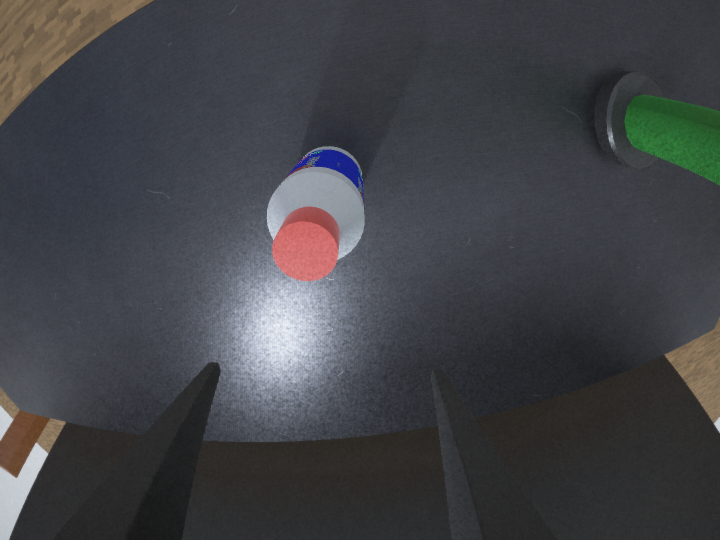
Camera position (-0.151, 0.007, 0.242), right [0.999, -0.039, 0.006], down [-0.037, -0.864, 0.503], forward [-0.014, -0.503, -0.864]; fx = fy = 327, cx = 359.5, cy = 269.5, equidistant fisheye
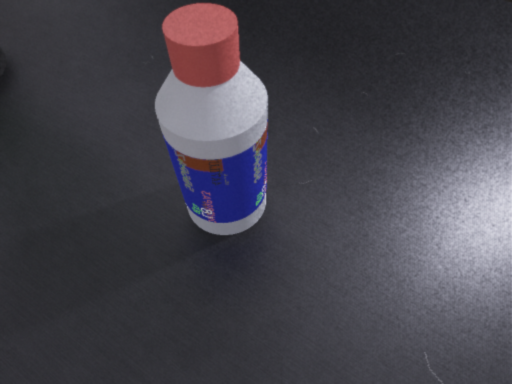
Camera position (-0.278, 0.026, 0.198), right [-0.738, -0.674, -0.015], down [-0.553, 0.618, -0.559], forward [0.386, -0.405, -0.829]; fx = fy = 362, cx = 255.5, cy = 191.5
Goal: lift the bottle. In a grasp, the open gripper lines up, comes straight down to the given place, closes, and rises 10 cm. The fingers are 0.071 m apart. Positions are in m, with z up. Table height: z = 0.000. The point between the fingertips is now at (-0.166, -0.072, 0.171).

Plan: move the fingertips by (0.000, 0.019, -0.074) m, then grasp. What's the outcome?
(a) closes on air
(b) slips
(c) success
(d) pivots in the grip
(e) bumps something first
c

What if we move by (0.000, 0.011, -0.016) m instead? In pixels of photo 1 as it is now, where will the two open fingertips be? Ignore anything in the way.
(224, 311) and (426, 315)

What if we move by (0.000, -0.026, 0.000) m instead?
(240, 410) and (424, 416)
